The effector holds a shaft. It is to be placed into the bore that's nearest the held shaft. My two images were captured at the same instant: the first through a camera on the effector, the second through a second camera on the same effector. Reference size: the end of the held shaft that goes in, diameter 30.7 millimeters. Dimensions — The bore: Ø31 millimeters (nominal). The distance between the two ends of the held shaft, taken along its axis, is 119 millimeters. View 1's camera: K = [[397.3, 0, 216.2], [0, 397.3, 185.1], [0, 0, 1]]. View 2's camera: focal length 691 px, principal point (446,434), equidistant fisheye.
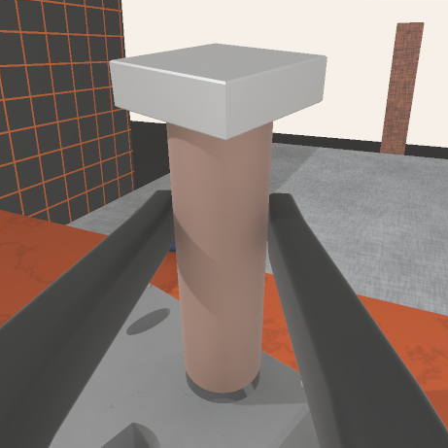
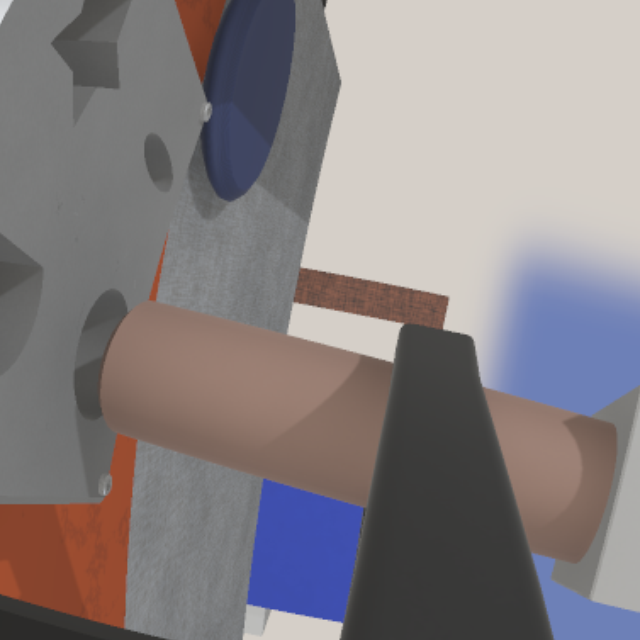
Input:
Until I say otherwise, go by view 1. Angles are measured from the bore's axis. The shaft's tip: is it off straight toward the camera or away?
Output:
Away, by 8.3°.
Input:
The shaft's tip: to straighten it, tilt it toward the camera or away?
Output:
Toward, by 8.3°.
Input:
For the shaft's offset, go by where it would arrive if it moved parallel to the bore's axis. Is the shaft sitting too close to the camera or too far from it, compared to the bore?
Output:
Too close
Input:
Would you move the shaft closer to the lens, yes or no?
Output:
No
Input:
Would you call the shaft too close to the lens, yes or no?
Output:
Yes
